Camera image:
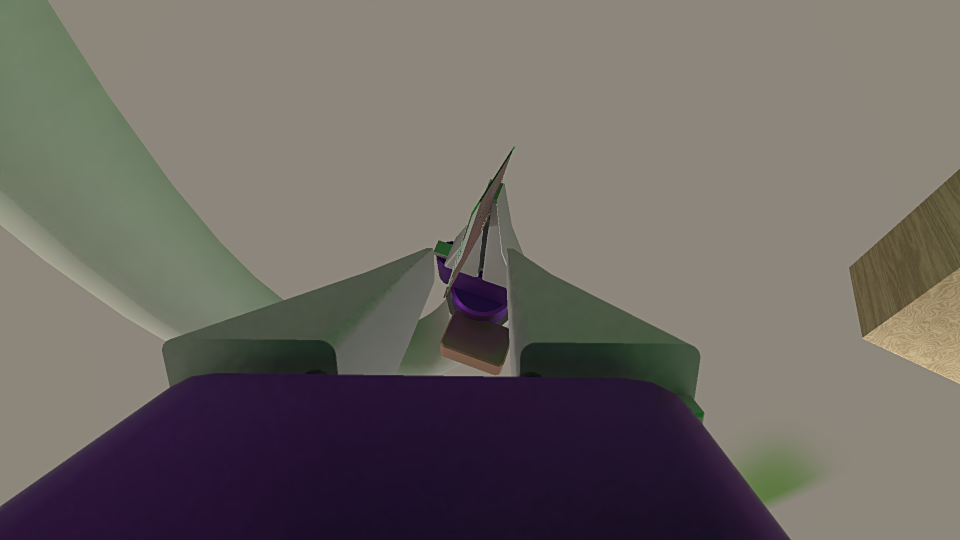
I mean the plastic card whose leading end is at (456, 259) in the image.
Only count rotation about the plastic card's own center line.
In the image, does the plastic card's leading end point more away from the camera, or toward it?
toward
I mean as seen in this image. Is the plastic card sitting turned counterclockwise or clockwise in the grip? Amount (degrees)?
5 degrees clockwise
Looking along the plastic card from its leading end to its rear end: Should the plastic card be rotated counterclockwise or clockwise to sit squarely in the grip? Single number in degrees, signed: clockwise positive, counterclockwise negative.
-5
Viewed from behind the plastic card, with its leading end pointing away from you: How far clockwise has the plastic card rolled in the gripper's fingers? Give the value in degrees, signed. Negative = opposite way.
-5
